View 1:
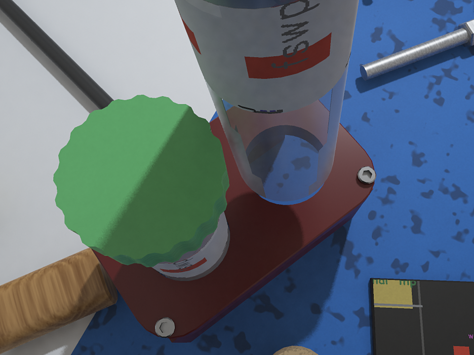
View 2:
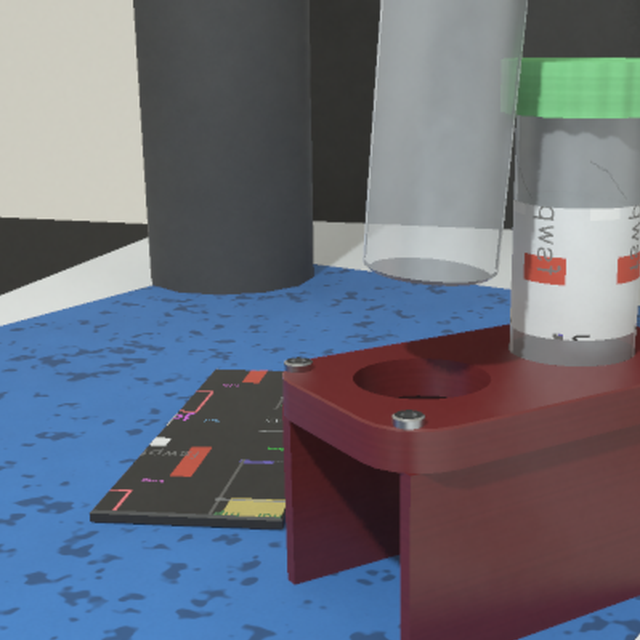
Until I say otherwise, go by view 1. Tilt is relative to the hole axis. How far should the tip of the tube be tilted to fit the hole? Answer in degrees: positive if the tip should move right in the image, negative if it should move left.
-4.6°
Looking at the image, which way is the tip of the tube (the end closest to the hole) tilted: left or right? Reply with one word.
right
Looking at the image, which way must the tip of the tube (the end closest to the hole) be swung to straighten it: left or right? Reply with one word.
left
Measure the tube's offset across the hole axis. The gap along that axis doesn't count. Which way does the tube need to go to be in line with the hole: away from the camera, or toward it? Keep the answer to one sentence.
It needs to go away from the camera.
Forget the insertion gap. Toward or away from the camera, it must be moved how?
Away from the camera
